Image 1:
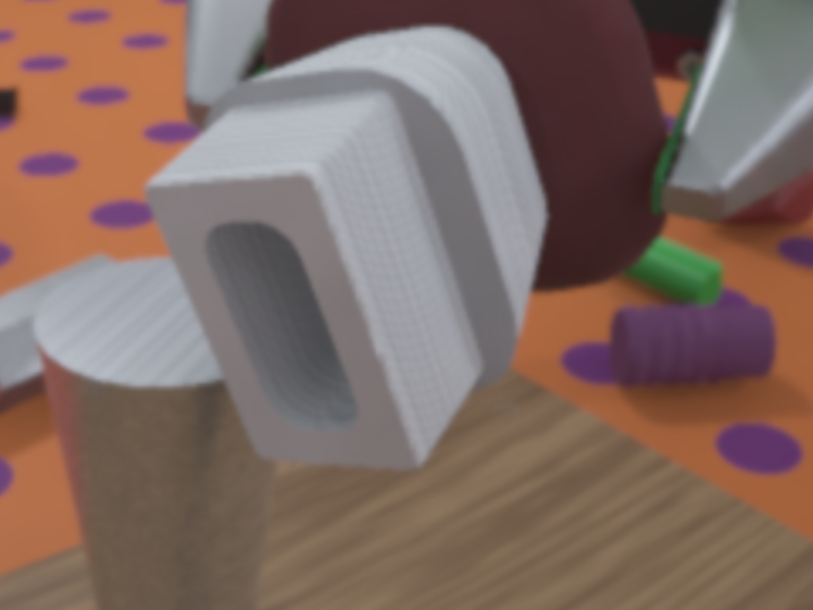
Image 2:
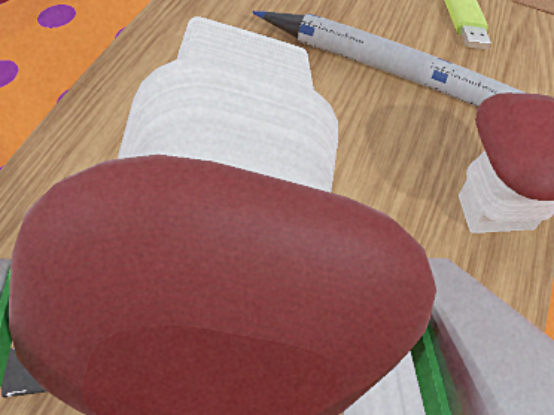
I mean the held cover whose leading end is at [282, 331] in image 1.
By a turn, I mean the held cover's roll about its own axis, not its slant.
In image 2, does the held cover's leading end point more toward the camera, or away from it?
Away
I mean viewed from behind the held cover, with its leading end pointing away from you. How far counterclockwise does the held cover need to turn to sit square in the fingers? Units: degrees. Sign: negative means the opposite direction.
+17
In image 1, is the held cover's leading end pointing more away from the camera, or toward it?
Toward
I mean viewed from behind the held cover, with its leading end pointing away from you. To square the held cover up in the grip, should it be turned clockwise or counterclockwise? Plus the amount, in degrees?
Counterclockwise, 17 degrees
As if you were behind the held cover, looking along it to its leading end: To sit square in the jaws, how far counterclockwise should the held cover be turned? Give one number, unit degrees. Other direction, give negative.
+17
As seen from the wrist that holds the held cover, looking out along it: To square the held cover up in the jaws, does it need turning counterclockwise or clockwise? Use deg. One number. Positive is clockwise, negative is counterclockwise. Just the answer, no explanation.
-17
